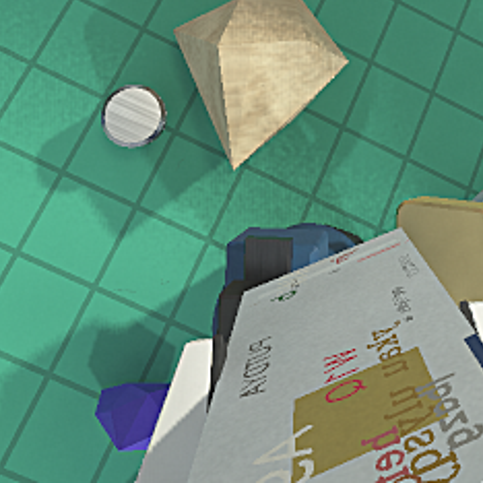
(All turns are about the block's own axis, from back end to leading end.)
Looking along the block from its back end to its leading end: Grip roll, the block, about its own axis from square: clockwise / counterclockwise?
counterclockwise
